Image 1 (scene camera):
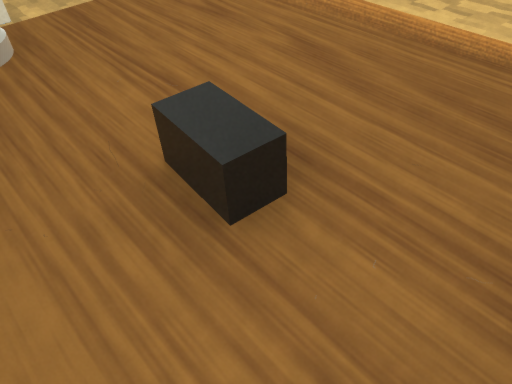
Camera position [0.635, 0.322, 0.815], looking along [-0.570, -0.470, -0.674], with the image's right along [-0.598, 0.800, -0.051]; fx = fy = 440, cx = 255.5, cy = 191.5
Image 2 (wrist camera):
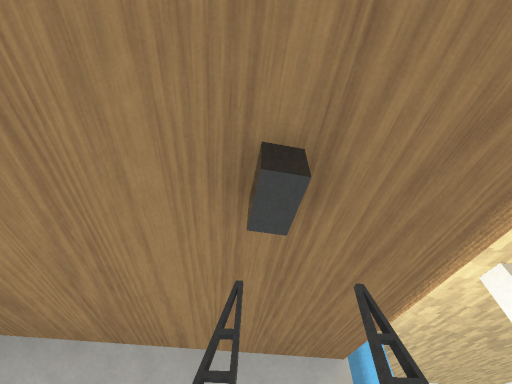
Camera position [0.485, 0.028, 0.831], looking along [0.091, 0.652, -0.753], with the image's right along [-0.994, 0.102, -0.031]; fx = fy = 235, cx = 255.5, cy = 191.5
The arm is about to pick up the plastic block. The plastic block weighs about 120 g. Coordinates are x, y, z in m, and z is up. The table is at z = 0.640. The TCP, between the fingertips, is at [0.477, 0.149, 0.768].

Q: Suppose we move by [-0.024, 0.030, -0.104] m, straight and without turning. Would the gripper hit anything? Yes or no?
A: Yes

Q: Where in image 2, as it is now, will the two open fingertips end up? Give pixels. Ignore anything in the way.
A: [281, 194] and [344, 195]

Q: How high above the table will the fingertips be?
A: 0.024 m

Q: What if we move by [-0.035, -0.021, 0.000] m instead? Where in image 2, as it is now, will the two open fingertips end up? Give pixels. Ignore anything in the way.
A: [311, 257] and [442, 260]

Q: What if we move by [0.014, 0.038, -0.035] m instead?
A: [234, 264] and [313, 266]

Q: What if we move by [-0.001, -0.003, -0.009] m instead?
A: [245, 264] and [352, 267]

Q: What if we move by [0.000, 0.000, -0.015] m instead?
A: [245, 257] and [347, 260]

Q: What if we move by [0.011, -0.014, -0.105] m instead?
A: [237, 156] and [307, 156]

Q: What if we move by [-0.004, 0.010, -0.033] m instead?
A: [254, 242] and [343, 244]
